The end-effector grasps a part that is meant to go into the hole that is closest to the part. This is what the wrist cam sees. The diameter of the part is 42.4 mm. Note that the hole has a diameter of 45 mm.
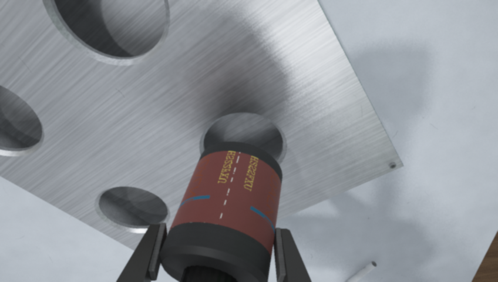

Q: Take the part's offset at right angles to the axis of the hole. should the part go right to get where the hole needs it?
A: yes

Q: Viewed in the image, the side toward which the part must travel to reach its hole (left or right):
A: Right

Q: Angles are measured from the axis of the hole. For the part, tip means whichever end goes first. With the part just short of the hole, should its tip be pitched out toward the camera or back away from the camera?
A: Back away from the camera

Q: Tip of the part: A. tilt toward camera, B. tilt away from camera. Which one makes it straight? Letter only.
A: B

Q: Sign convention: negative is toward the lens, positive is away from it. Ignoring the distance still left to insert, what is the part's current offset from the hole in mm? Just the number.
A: -2.3

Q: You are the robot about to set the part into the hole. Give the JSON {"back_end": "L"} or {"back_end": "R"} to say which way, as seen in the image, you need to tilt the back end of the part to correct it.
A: {"back_end": "R"}

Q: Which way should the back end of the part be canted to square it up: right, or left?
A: It should be canted right.

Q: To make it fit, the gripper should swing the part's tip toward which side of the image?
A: Left
